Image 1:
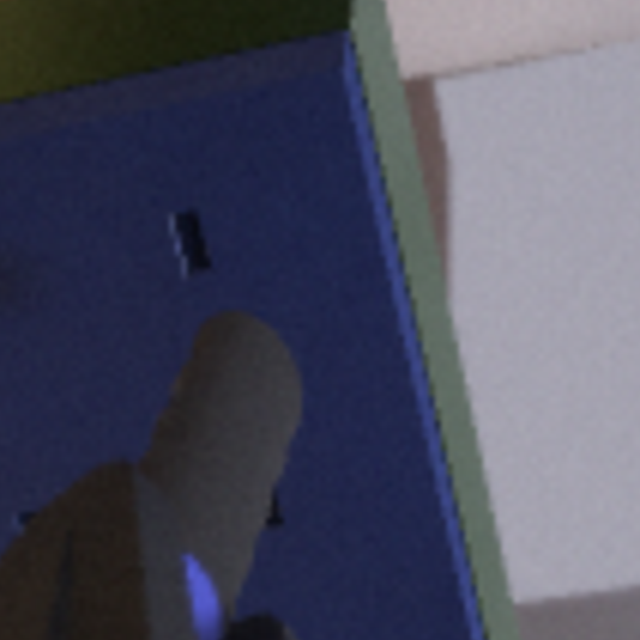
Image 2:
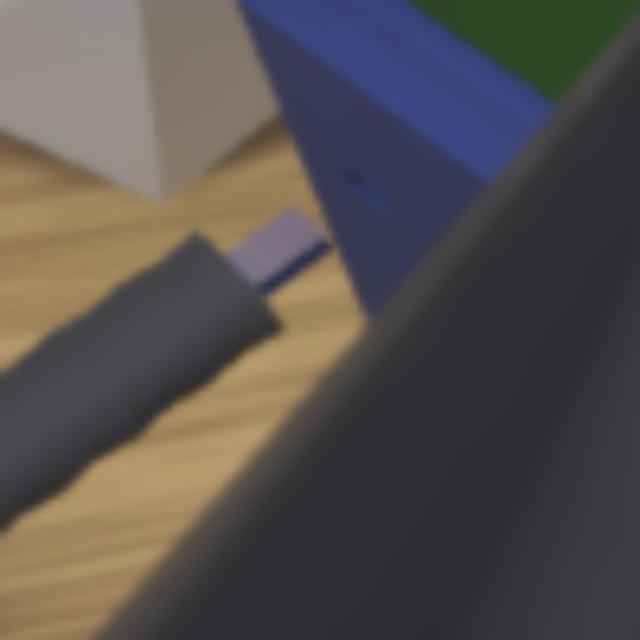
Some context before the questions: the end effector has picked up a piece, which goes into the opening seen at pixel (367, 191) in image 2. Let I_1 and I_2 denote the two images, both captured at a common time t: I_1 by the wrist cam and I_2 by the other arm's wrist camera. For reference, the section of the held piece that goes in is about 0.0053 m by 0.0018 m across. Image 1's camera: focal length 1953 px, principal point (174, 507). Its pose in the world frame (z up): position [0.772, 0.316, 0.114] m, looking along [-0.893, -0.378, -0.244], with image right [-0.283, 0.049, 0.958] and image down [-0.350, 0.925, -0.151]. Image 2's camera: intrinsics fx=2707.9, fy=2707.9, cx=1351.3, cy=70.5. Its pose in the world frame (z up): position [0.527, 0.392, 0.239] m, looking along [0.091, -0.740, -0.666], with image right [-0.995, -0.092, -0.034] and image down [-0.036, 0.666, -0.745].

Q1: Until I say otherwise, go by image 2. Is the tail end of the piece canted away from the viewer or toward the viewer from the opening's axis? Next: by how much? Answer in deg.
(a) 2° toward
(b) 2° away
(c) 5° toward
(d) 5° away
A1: d
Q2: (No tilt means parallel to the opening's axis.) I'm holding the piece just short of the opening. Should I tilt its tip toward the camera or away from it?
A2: Away from the camera.
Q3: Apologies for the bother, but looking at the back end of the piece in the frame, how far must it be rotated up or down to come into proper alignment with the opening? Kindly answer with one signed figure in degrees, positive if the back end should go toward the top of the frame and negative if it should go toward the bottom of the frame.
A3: +3°
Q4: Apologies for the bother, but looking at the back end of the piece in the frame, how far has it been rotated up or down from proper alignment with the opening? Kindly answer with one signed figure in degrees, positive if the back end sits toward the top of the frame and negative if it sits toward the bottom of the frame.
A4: -3°
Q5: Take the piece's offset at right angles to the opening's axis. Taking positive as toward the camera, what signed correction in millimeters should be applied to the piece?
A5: -8 mm
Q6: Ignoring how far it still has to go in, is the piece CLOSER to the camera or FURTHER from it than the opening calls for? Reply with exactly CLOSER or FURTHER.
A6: CLOSER
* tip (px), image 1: (263, 339)
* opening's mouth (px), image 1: (190, 243)
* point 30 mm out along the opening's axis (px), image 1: (141, 428)
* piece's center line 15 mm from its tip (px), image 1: (226, 433)
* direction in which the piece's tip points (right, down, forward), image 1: [0.22, -0.54, 0.81]
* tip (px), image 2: (314, 227)
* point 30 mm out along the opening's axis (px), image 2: (48, 395)
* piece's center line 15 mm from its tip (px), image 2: (154, 341)
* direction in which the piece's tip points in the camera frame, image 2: [0.67, -0.58, 0.47]
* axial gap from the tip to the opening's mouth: 8 mm
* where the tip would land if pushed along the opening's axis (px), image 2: (391, 177)
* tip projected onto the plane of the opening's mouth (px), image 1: (270, 297)
